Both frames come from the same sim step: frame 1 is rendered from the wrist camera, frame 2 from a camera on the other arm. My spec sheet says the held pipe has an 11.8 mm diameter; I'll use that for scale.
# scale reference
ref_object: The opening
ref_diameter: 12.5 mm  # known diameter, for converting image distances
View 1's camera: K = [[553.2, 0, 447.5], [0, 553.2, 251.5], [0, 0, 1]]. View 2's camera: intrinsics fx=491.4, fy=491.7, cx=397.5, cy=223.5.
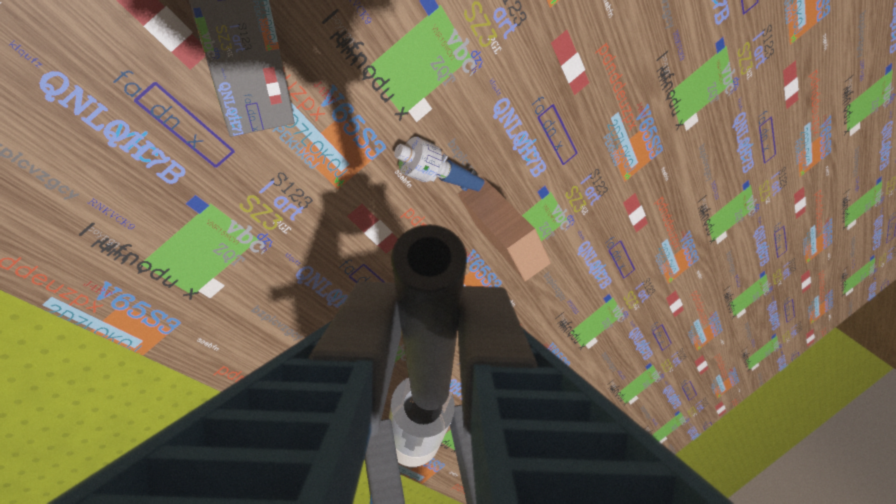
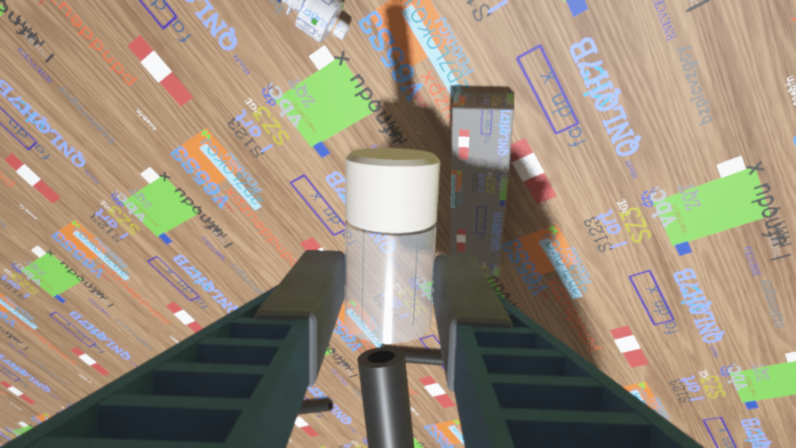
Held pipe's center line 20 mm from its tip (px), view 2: x=389, y=430
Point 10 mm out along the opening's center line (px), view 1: x=426, y=394
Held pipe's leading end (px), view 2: x=381, y=356
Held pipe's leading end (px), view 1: x=430, y=390
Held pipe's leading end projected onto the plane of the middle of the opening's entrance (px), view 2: x=382, y=319
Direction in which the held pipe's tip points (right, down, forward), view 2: [-0.10, -0.98, -0.18]
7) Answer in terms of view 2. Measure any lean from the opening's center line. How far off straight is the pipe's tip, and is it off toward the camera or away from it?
6°, away from the camera
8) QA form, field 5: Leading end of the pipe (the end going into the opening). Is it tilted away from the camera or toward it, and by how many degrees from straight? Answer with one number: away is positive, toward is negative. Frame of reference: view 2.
6°
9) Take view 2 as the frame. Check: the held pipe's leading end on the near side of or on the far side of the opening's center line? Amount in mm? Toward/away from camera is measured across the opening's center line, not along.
Far side, 1.0 mm
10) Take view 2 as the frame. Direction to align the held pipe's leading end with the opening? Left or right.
Right
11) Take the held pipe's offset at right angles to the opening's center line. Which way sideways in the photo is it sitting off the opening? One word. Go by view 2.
left
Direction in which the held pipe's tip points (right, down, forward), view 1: [-0.03, 0.44, 0.90]
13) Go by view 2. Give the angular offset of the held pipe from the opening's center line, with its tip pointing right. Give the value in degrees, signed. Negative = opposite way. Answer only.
-8
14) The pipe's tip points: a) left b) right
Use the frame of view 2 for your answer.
a
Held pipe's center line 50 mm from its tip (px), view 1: x=429, y=341
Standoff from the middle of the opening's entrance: 10.1 mm
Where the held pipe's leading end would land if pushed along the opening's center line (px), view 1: x=426, y=401
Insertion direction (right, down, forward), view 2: [0.03, -0.96, -0.28]
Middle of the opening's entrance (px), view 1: x=423, y=405
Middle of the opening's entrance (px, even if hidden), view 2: x=387, y=321
